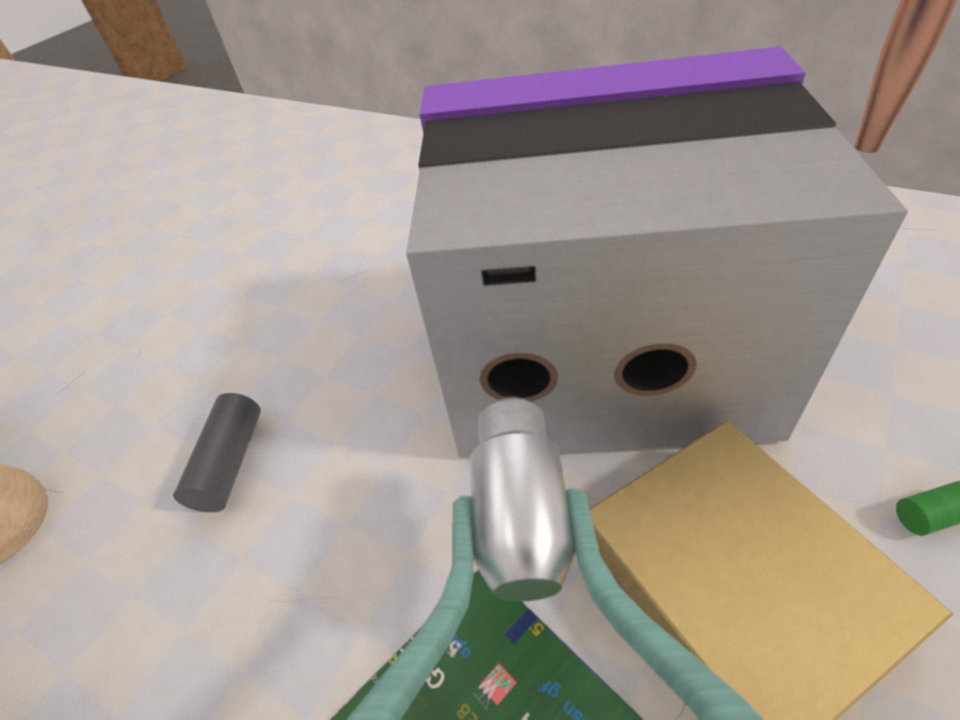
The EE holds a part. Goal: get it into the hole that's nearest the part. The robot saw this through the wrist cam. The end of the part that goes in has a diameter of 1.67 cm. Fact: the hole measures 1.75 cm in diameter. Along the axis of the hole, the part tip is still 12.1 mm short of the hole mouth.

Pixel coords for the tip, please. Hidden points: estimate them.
(510, 411)
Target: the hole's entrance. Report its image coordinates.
(518, 379)
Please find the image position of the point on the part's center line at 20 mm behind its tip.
(516, 480)
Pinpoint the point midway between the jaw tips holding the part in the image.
(518, 498)
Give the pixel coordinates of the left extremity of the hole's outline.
(487, 380)
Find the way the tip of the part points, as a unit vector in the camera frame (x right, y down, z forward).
[-0.05, -0.76, 0.65]
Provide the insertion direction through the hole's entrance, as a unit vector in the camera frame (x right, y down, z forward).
[0.01, -0.74, 0.67]
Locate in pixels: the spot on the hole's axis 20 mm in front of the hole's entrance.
(521, 440)
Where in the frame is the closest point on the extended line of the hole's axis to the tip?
(520, 414)
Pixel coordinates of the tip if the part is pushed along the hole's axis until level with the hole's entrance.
(509, 375)
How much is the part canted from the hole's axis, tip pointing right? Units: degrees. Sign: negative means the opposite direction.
-3
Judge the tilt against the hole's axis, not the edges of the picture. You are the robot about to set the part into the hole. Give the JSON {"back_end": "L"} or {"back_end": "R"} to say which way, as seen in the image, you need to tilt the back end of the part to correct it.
{"back_end": "L"}
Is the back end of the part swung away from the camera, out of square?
Yes
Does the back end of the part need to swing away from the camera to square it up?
No
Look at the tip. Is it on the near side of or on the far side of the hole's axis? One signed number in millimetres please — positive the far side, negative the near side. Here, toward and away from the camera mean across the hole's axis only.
-2
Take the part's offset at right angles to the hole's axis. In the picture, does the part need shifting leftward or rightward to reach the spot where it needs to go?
It needs shifting rightward.
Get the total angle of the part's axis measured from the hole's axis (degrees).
4 degrees
